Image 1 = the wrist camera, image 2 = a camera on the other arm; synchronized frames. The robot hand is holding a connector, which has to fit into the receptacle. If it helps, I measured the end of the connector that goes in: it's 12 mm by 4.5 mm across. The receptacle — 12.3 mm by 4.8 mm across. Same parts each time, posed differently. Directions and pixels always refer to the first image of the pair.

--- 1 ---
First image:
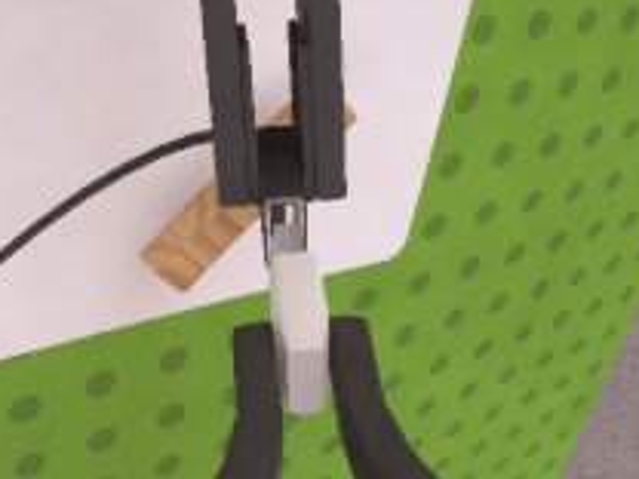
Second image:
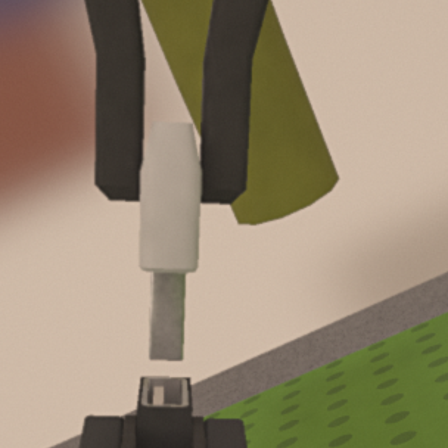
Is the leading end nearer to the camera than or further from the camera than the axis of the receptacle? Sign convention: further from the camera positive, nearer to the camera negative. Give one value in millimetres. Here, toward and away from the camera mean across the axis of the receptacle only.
0

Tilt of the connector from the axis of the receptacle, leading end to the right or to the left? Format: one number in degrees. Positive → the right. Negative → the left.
0
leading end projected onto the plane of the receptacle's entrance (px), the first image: (285, 232)

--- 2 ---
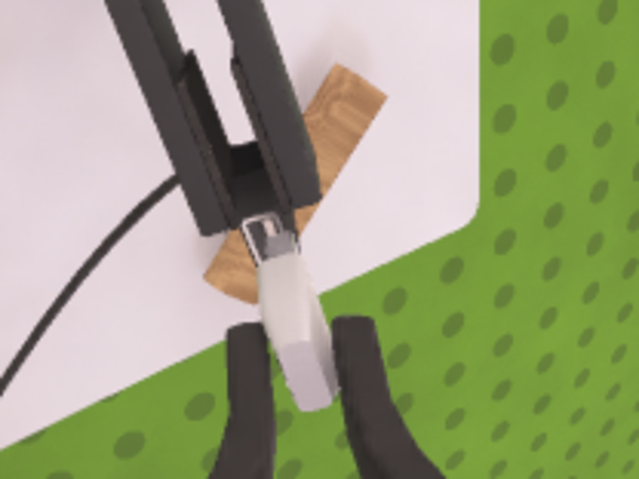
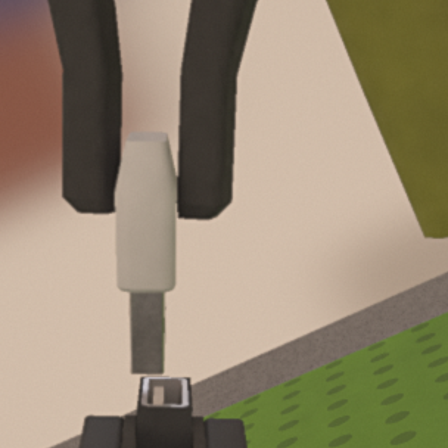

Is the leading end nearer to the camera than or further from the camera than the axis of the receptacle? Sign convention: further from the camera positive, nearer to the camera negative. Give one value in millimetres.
1
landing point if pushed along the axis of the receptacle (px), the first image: (286, 248)
